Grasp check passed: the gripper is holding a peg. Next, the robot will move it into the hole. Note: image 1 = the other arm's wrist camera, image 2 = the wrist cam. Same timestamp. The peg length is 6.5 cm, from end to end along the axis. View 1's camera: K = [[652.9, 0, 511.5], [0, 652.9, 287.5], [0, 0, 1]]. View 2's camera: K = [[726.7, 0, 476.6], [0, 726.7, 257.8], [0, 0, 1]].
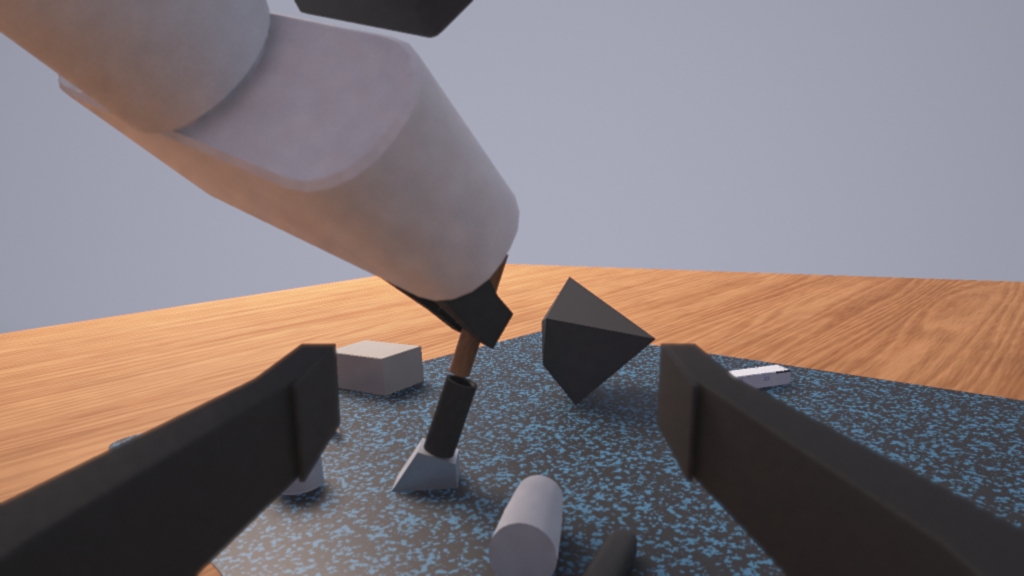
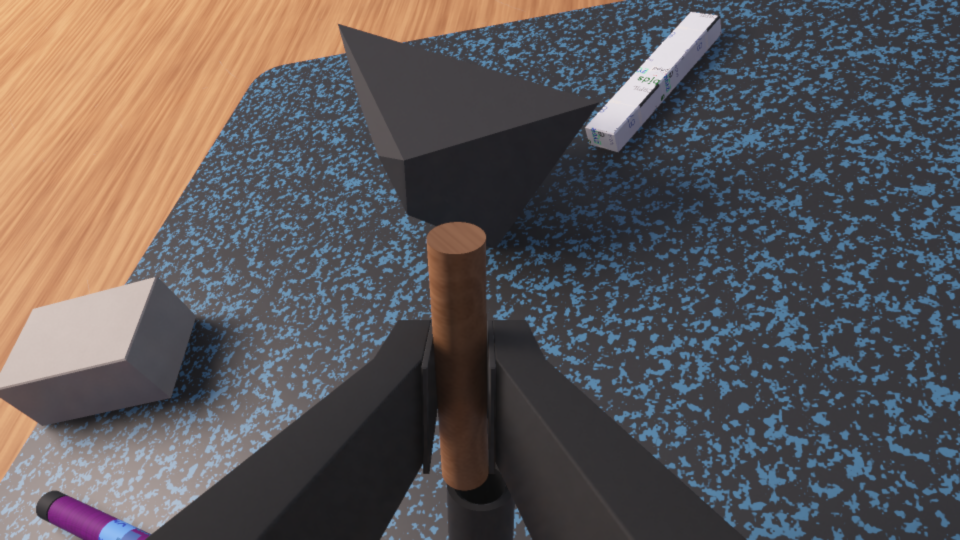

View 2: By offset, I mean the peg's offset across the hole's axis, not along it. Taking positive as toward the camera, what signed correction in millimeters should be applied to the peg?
+0.8 mm

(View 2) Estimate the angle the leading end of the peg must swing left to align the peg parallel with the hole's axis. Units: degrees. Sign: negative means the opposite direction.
1

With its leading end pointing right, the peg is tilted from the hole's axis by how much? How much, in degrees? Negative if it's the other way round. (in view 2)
1

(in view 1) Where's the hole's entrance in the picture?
(462, 381)

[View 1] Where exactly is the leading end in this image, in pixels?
(459, 373)

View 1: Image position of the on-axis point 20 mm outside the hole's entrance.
(474, 344)

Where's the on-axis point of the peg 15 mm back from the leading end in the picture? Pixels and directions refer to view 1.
(468, 345)

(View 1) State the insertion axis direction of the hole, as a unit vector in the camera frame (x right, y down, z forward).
[-0.32, 0.94, 0.13]

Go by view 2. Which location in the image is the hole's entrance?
(481, 481)

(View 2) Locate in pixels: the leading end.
(465, 471)

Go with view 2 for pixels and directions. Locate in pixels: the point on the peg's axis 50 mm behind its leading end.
(458, 300)

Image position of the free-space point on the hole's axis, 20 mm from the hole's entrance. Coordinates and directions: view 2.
(481, 422)

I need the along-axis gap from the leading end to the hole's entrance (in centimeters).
0.28 cm

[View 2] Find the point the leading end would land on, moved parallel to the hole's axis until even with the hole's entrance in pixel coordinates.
(465, 478)

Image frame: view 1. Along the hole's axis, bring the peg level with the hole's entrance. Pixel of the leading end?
(457, 378)
